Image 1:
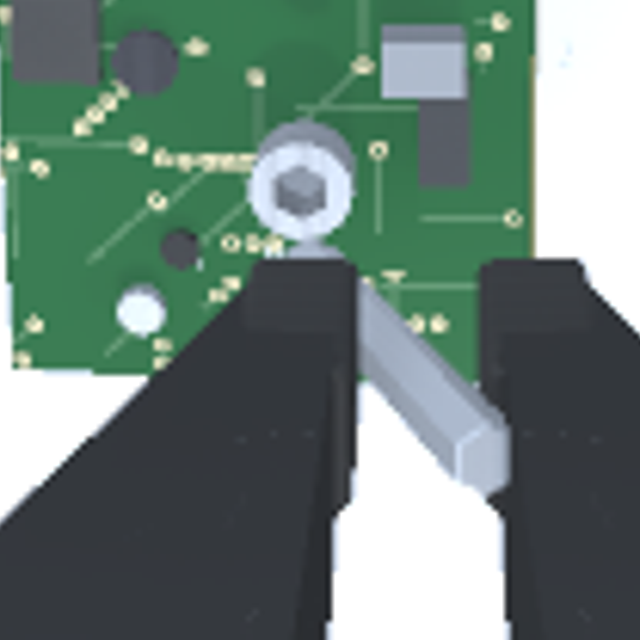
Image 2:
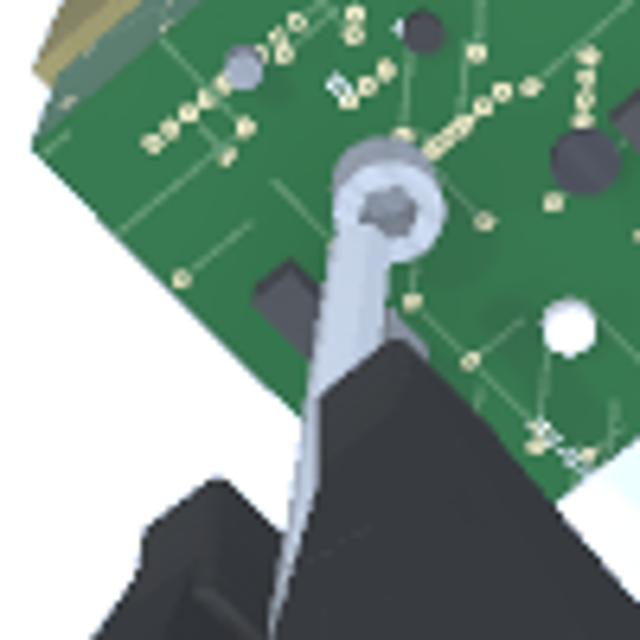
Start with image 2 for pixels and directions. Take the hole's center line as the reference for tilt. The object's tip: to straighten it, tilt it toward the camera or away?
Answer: Away, by 15°.
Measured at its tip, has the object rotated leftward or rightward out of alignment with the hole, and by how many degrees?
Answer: Rightward, 10°
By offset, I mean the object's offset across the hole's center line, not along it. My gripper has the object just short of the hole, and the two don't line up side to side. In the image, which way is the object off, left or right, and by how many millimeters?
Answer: Left, 2.6 mm
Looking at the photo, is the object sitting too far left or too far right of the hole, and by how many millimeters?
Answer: Too far left, 2.6 mm
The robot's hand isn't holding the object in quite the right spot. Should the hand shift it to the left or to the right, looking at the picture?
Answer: It should shift it to the right.
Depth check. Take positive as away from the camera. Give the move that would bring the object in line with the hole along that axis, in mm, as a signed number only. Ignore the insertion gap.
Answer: +1.7
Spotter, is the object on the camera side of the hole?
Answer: Yes
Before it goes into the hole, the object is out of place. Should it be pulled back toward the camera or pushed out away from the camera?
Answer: Pushed out
